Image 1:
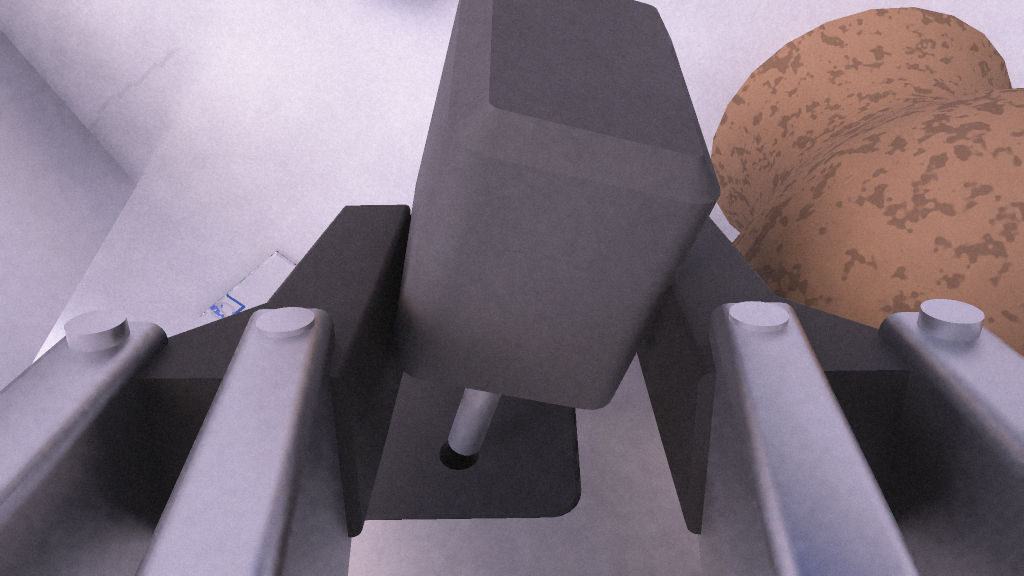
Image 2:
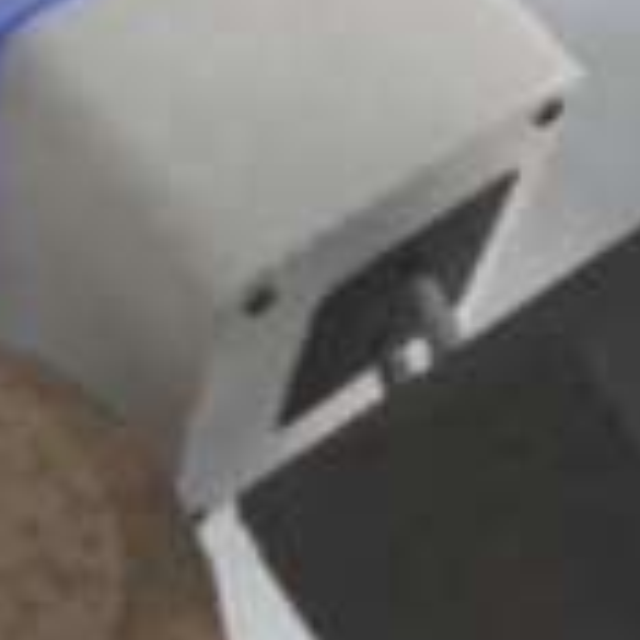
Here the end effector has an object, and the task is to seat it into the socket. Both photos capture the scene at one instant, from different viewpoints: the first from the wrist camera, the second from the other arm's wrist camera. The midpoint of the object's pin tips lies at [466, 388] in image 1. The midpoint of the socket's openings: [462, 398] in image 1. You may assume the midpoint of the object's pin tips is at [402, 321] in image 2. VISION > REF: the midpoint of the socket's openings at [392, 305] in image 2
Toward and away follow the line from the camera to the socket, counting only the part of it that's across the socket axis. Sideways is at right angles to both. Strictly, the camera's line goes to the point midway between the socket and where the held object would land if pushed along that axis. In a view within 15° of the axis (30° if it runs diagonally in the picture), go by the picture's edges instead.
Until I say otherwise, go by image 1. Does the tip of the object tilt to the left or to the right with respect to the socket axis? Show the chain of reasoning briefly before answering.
Tip at [466, 388]
50 mm back along its center line: [581, 62]
If it were straight, that would be at [435, 47]
The difference has a component of 144.3 px to the right
At about 10.1 px/mm, that's 144.3 / 10.1 = 14.3 mm
Its back end leans asin(14.3 / 50) = 17° that way, so its tip points to the left
Final answer: Left
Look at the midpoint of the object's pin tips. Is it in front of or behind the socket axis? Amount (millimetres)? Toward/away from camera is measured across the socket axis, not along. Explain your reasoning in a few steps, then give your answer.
Image 1: tip at [466, 388], socket at [462, 398]
Image 2: tip at [402, 321], socket at [392, 305]
Let g be the gap along the axis, d the offset away from image 1's camera, and s the offset to the right in image 1
s ≈ 0.6 mm
In image 1 it looks 1.2 mm out along the axis: 0.66 g + 0.75 d = 1.2
In image 2 it looks 2.3 mm out along the axis: 0.97 g + 0.24 d - 0.09 s = 2.3
Solving: g = 2.6 mm, d = -0.7 mm
Final answer: In front, 0.7 mm
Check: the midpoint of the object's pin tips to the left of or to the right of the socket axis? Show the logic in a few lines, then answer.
Tip at [466, 388], socket at [462, 398]
Gap along the axis ≈ 2.5 mm
Pushed straight in, it lands at [467, 400]
Its miss has a component of 4.7 px to the right
Scale that way ≈ 7.17 px/mm
Offset = 4.7 / 7.17 = 0.7 mm
Final answer: Right
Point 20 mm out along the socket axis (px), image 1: [452, 291]
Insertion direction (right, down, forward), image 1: [0.03, 0.75, 0.66]
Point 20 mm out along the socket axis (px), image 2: [502, 428]
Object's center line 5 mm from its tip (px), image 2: [419, 357]
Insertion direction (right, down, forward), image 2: [-0.59, -0.73, 0.34]
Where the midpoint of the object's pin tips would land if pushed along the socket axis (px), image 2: [388, 306]
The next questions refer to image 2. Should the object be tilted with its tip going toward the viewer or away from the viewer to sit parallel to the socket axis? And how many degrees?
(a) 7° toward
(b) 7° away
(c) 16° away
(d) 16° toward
a
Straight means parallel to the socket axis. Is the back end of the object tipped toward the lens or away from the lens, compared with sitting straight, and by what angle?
Toward the lens, 7°
